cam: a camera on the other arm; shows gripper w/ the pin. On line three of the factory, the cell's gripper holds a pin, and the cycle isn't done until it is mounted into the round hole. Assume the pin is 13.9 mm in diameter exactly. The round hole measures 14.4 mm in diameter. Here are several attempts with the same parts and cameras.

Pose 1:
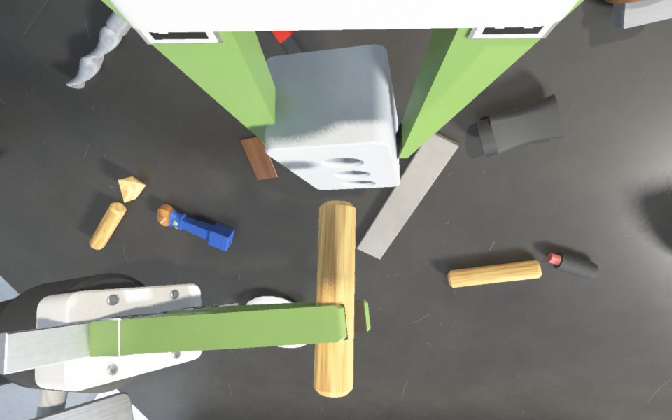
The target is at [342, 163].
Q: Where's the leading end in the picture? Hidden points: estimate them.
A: [337, 203]

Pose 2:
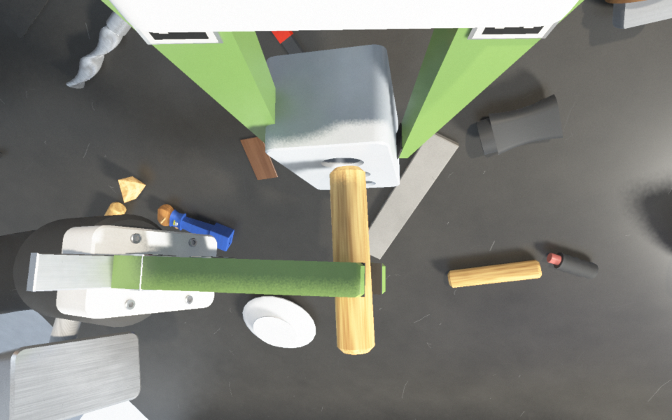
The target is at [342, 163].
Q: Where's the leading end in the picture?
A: [347, 168]

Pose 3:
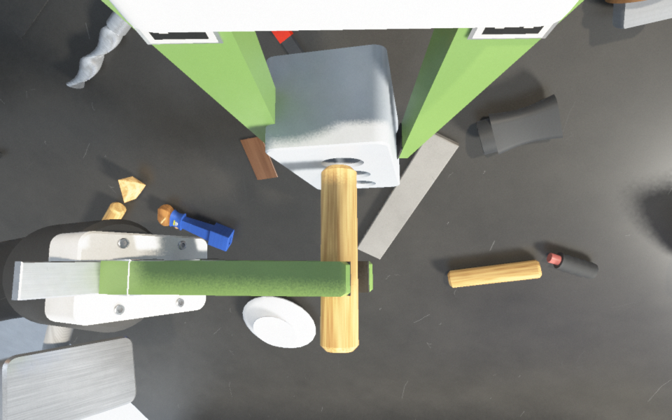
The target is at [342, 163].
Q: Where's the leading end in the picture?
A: [338, 168]

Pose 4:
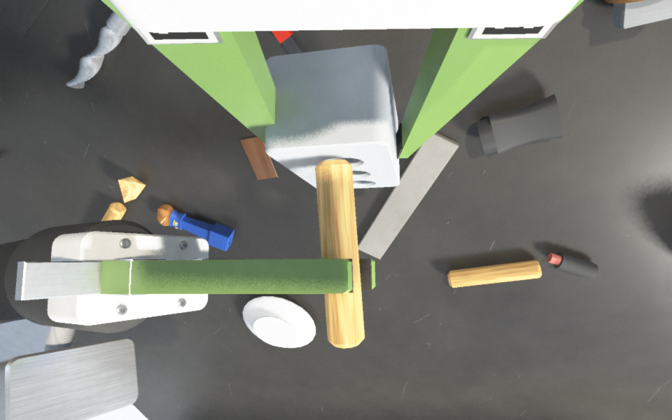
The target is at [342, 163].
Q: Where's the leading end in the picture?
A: [333, 161]

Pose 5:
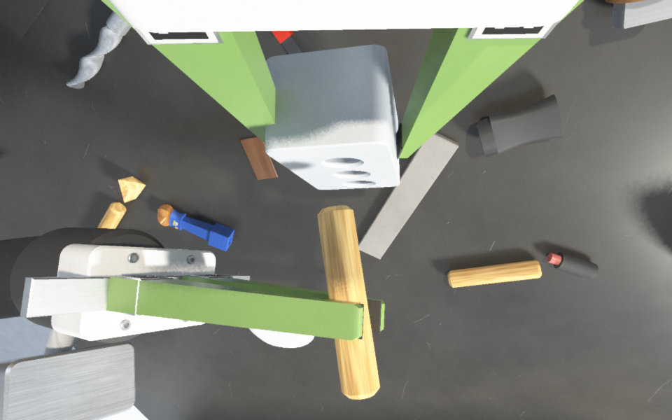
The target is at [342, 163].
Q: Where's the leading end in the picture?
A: [334, 208]

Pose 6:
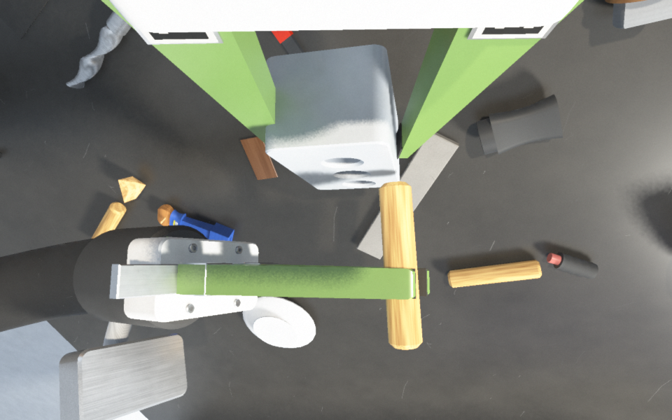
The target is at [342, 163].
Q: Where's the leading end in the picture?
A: [394, 183]

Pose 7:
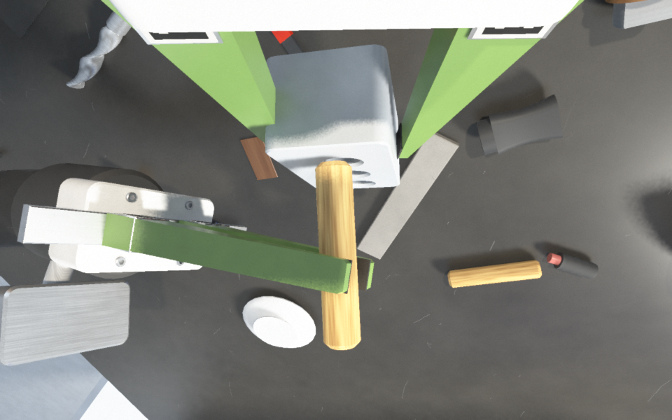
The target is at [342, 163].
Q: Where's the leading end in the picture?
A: [333, 162]
